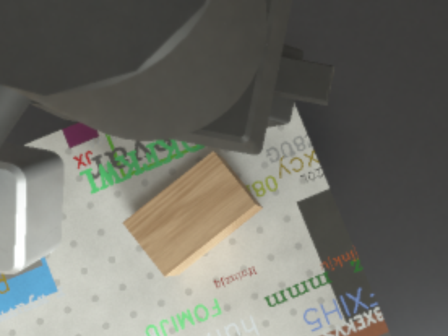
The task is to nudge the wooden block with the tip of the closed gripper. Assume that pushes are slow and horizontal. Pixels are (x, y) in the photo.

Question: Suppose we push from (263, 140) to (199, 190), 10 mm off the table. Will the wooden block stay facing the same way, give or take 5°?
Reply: No.

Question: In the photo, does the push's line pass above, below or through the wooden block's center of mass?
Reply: Above it

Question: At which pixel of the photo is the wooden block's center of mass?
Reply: (195, 215)
